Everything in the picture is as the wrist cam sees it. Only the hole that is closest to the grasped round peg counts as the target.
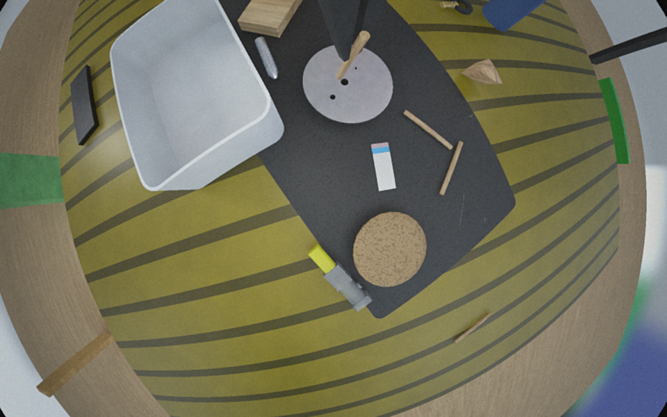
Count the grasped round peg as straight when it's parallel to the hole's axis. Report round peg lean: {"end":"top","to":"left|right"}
{"end":"top","to":"right"}
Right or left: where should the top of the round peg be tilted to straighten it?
left
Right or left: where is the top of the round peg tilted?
right
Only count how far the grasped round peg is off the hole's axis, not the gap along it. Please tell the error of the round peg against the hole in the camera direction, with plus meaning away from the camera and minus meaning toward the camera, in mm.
-4 mm
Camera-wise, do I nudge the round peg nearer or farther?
farther
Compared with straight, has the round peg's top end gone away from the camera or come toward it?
Toward
